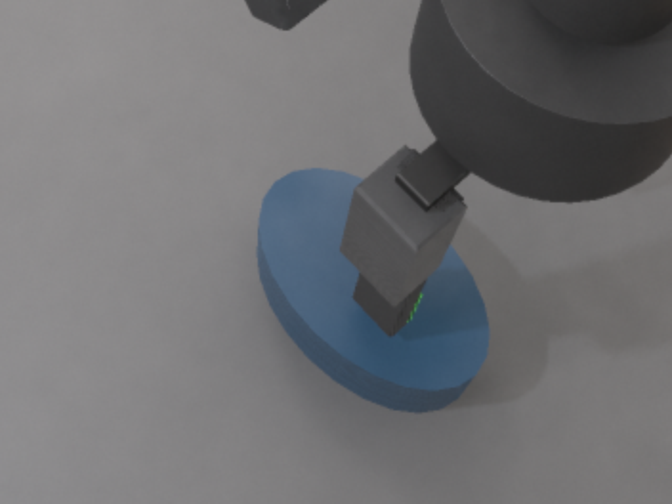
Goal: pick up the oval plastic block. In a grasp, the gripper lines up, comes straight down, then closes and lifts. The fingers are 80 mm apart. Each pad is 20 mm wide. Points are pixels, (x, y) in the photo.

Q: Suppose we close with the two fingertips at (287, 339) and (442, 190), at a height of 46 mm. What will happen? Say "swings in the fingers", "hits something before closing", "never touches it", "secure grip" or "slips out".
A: never touches it
